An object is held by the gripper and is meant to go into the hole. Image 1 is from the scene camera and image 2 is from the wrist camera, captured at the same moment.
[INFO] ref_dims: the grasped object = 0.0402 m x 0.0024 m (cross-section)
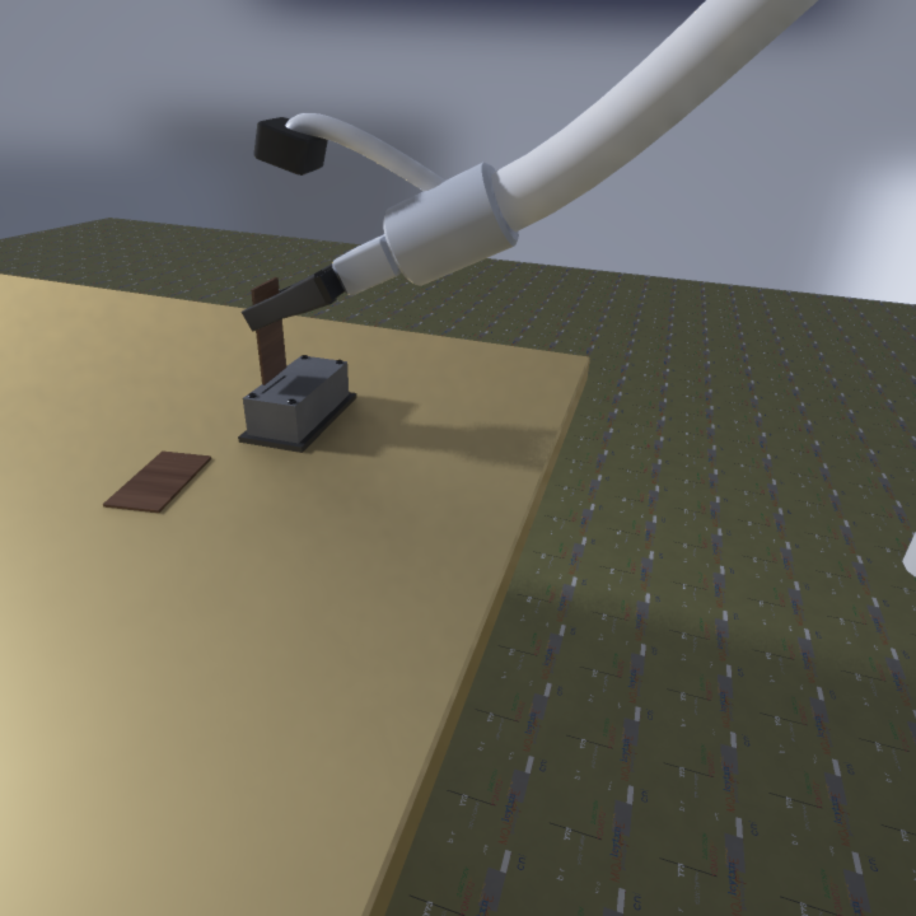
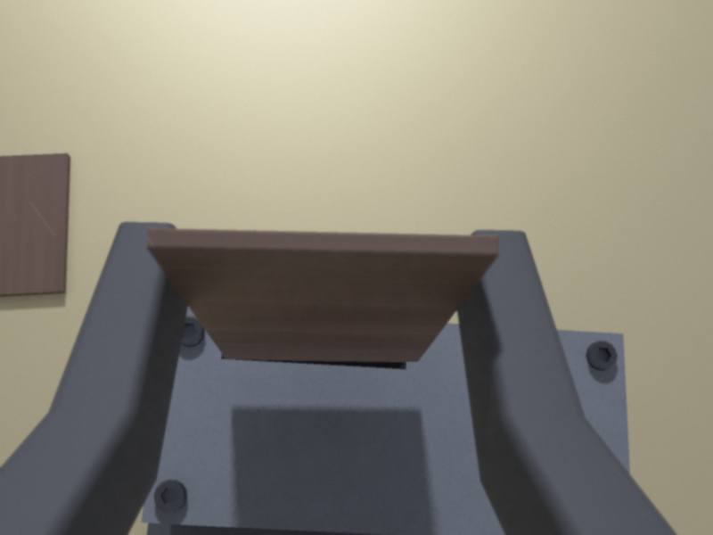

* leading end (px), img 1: (274, 376)
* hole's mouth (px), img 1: (274, 384)
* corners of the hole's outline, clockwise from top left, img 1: (260, 393), (284, 375), (287, 375), (263, 394)
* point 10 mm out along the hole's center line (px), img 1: (272, 373)
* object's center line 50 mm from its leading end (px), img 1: (268, 317)
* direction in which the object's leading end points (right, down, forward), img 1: [-0.04, 0.87, 0.49]
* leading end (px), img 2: (322, 355)
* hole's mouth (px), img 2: (314, 358)
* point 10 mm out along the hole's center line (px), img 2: (314, 350)
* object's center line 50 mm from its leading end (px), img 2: (323, 297)
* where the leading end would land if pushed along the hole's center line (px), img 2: (322, 360)
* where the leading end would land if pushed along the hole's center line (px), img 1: (275, 383)
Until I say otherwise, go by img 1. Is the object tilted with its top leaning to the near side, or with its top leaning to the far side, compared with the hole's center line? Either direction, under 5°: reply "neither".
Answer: neither
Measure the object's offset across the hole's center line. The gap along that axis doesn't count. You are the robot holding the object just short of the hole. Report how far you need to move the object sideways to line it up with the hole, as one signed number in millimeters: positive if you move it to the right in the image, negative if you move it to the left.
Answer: -1.3 mm
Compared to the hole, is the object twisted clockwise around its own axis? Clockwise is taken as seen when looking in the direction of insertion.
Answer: no
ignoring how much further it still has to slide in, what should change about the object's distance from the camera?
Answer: make it closer
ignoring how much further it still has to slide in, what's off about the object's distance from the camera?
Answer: it's too far
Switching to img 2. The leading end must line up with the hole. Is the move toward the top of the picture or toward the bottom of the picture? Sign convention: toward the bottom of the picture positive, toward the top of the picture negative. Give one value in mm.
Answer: -0.5
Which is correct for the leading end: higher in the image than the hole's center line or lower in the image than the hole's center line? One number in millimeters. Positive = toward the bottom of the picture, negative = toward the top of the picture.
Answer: 0.5
